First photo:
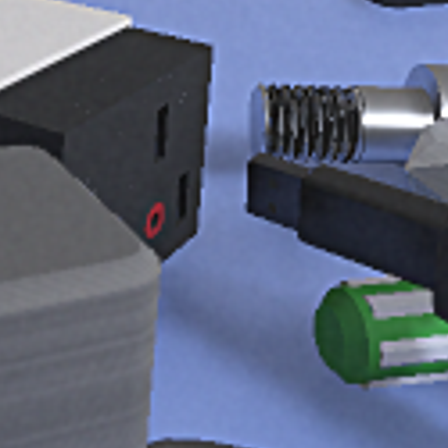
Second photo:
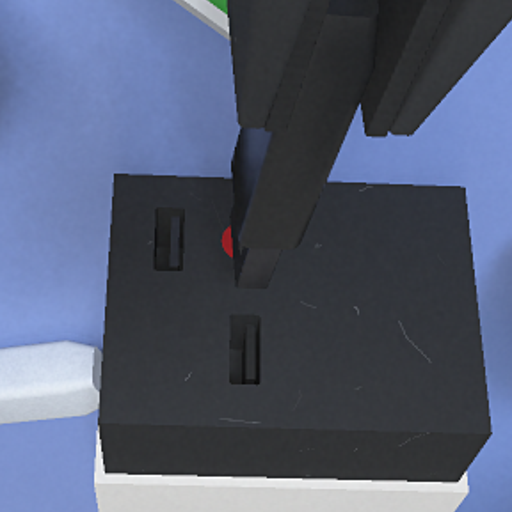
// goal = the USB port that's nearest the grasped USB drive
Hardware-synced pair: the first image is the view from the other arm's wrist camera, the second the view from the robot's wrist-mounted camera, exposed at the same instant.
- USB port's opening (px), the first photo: (160, 134)
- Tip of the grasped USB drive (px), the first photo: (252, 182)
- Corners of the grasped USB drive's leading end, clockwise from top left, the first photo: (247, 159), (259, 150), (257, 203), (245, 213)
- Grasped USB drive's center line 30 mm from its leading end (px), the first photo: (402, 234)
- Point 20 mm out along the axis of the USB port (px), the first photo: (253, 160)
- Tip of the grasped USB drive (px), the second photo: (248, 252)
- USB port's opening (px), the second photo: (245, 349)
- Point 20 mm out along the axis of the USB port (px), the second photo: (254, 282)
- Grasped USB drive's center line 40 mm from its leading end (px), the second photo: (315, 55)
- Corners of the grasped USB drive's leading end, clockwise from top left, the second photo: (229, 215), (260, 216), (267, 289), (235, 289)
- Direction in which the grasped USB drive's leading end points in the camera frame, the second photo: [-0.16, 0.42, 0.89]
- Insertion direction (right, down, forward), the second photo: [-0.05, 0.43, 0.90]
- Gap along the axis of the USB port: 20 mm
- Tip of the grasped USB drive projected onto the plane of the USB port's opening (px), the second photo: (239, 320)
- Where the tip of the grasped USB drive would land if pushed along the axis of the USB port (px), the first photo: (161, 154)

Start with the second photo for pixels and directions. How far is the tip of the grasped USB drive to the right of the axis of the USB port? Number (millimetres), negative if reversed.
-2

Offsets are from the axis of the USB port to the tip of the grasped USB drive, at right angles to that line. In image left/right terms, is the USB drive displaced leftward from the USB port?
Yes

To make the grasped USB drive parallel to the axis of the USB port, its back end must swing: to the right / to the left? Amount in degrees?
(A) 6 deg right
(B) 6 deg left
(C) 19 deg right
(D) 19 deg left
B

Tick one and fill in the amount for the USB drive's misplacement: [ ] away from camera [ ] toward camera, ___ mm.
Away from camera, 5 mm

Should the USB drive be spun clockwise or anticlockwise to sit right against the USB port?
clockwise

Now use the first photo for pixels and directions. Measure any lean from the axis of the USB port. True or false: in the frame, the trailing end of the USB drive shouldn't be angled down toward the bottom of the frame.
True

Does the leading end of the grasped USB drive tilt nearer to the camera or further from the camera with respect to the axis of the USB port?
Further

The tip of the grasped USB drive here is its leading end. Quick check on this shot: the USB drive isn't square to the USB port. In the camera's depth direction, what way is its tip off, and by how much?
Away from the camera, 6°
